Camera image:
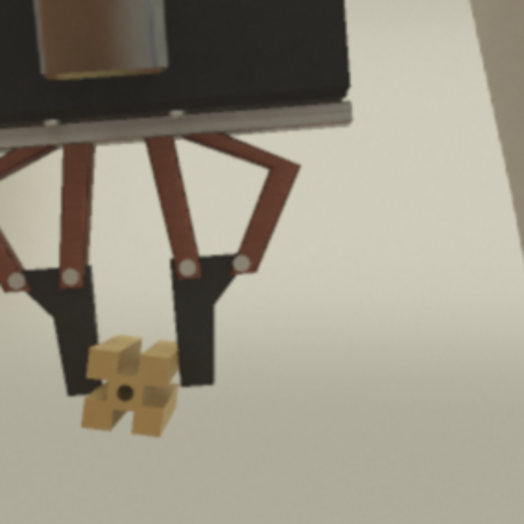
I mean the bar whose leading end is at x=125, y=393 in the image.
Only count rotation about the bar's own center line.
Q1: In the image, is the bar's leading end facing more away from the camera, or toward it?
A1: Toward
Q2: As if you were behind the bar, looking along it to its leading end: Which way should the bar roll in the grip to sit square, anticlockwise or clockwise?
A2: Clockwise
